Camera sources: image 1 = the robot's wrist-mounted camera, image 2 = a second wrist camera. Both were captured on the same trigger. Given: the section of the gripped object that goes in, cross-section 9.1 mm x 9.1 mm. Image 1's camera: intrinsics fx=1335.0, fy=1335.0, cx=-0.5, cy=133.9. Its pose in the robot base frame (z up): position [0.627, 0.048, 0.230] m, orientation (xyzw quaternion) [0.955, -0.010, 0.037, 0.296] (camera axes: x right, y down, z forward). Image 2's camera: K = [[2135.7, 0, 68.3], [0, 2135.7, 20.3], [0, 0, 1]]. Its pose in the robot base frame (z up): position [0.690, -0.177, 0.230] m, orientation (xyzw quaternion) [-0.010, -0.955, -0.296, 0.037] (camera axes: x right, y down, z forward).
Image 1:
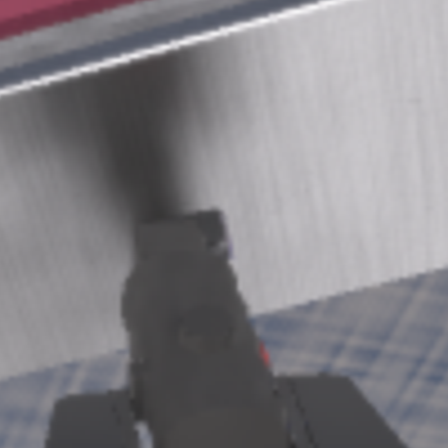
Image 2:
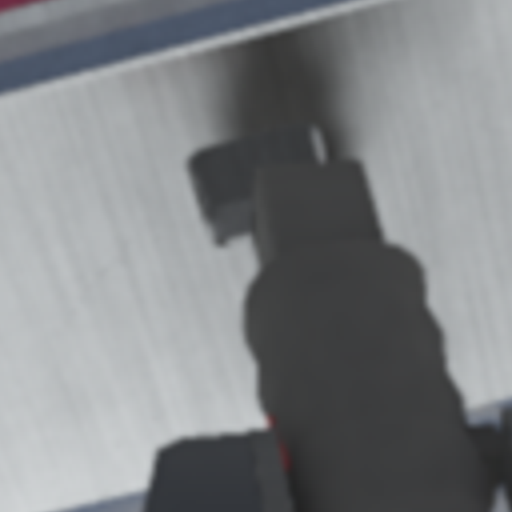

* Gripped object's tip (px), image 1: (164, 249)
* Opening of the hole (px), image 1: (189, 247)
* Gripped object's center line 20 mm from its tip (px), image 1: (191, 341)
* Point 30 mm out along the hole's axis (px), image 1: (239, 411)
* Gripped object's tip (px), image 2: (306, 199)
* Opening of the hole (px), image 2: (262, 186)
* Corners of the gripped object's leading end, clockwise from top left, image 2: (256, 167), (360, 157), (354, 230), (253, 240)
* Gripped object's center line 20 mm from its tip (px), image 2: (355, 387)
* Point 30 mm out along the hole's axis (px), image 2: (325, 449)
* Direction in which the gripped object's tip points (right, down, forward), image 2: [-0.10, -0.65, 0.76]
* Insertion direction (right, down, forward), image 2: [-0.08, -0.56, 0.82]
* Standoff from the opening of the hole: 1 mm
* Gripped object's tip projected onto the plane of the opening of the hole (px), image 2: (304, 191)
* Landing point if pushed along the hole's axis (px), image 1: (163, 244)
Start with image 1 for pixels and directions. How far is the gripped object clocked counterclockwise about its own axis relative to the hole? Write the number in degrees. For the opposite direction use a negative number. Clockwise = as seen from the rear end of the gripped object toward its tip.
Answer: -13
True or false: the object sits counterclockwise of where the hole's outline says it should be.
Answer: False.
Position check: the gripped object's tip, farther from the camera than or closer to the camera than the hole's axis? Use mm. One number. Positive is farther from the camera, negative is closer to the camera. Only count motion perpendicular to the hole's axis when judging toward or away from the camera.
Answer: -2
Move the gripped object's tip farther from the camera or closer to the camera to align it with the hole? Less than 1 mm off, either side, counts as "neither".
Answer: Farther
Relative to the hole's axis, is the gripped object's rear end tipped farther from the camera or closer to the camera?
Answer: Closer
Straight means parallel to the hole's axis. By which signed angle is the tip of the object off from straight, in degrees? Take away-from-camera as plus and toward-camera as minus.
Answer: +6°
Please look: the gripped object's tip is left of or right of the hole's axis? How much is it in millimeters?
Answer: 3 mm left
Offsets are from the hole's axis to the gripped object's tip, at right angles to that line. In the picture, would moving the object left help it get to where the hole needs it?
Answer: No
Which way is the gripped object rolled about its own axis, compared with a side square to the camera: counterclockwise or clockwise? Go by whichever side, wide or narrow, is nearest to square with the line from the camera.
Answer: Clockwise
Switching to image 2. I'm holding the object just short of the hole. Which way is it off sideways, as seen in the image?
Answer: Right.
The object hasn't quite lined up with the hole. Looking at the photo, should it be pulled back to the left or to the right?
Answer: It should be pulled back to the left.
